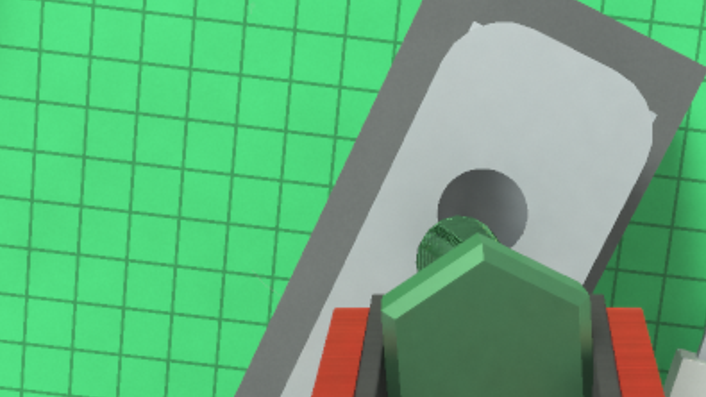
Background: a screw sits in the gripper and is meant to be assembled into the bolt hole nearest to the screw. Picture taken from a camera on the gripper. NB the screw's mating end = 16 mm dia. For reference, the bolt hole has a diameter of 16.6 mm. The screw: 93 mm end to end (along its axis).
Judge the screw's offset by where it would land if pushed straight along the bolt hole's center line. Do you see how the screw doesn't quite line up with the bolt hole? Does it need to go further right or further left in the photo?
It needs to go further right.
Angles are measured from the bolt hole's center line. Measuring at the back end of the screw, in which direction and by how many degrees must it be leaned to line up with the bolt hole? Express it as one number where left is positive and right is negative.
+3°
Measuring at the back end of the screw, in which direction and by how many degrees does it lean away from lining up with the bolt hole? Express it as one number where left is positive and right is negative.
-3°
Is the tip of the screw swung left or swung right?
It's swung left.
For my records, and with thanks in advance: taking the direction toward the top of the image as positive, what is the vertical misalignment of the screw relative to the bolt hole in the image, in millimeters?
-7.8 mm
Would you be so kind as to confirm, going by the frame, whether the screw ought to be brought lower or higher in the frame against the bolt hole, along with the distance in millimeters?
Higher, 7.8 mm
